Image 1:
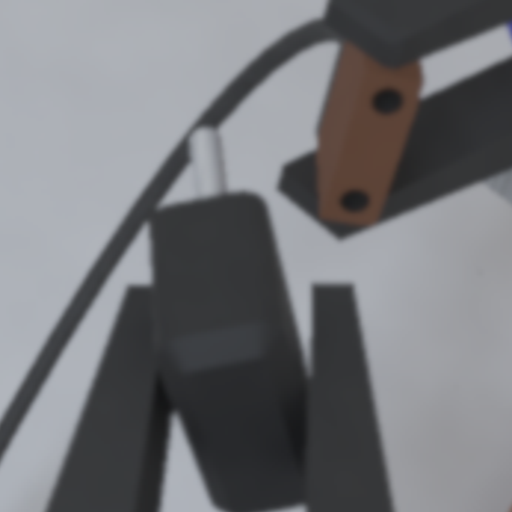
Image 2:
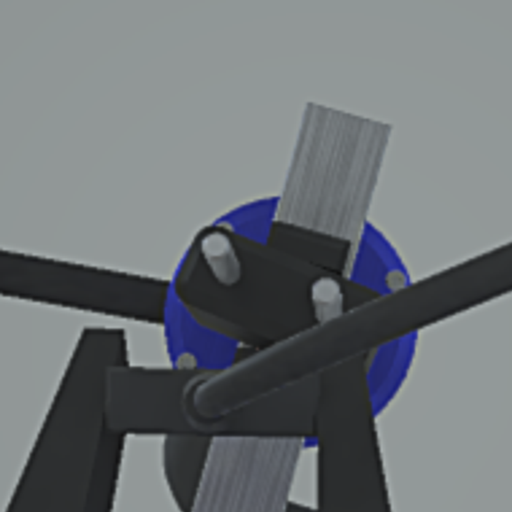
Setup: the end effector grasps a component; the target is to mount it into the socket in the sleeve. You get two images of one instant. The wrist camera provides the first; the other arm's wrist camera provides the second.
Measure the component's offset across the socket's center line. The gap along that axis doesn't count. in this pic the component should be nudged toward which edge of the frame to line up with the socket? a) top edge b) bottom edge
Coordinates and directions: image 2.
b
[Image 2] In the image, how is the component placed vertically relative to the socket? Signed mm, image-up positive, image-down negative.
+21.3 mm
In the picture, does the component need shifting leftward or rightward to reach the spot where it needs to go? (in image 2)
It needs shifting leftward.
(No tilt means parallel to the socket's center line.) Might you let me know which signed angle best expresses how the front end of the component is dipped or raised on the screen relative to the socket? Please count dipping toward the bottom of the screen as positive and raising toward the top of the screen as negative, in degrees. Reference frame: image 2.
-6°
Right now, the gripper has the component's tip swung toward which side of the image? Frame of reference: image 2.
Left
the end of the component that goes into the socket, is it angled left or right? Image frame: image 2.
left
